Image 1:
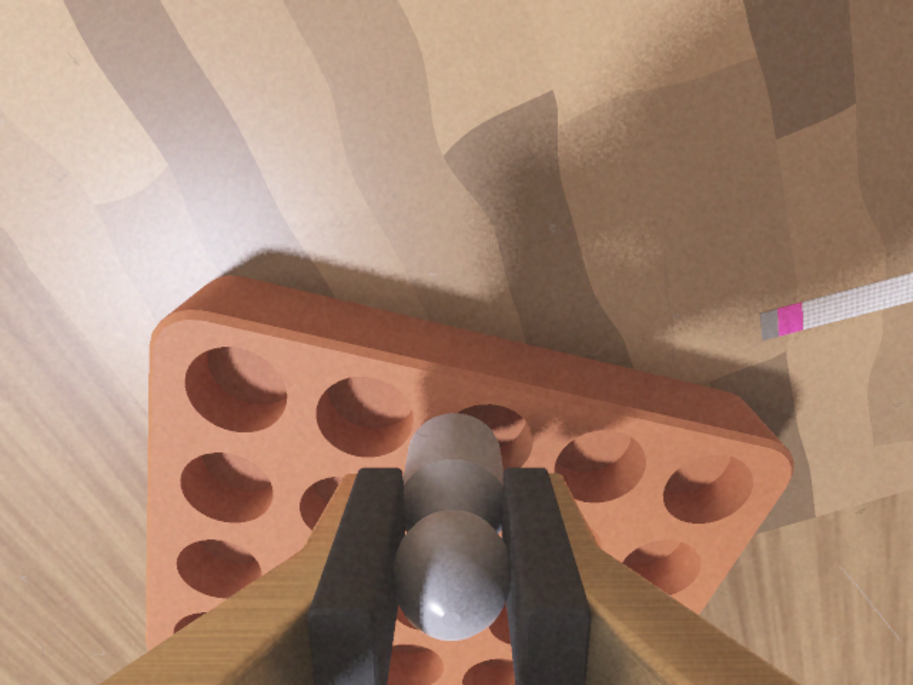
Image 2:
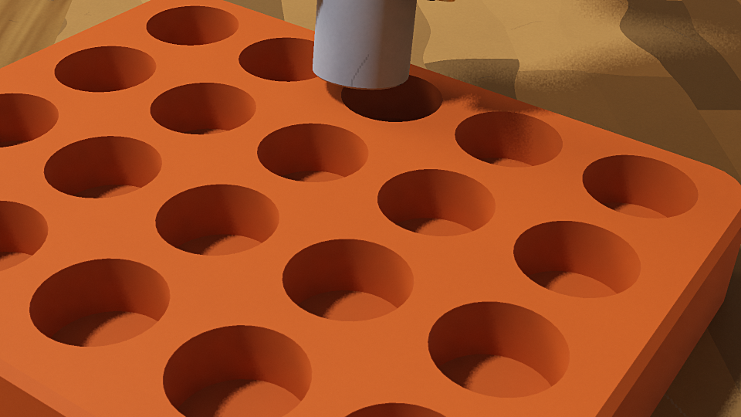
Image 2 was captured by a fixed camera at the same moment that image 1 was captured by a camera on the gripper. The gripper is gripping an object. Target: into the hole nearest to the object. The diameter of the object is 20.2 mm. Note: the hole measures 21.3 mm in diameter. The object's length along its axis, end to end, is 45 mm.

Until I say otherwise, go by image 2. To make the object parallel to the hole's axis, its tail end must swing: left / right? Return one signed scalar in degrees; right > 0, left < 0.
-2
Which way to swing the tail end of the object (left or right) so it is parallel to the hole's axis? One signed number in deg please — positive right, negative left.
-2
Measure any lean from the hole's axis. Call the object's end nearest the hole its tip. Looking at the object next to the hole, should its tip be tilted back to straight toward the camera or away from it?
Its tip should be tilted back away from the camera.
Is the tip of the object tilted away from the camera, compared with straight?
No
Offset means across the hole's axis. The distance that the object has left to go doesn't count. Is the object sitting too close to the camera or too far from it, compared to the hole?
Too far
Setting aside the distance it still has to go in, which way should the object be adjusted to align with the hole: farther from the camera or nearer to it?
Nearer
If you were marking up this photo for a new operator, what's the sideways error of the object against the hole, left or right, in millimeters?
Left, 6.8 mm
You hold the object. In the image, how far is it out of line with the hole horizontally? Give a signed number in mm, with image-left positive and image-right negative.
+6.8 mm
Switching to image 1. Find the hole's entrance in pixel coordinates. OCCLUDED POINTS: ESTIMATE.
(485, 444)
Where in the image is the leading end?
(454, 454)
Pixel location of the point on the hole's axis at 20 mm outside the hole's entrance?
(491, 508)
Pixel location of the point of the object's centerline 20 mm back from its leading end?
(453, 509)
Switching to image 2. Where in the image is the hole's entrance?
(391, 96)
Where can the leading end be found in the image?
(360, 73)
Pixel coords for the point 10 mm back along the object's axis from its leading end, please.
(364, 27)
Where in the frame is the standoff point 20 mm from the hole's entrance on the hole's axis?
(396, 7)
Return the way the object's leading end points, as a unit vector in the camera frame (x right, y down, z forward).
[-0.09, 0.90, 0.44]
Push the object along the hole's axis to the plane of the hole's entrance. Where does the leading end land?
(359, 89)
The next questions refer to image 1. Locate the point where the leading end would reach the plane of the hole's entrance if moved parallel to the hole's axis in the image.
(454, 443)
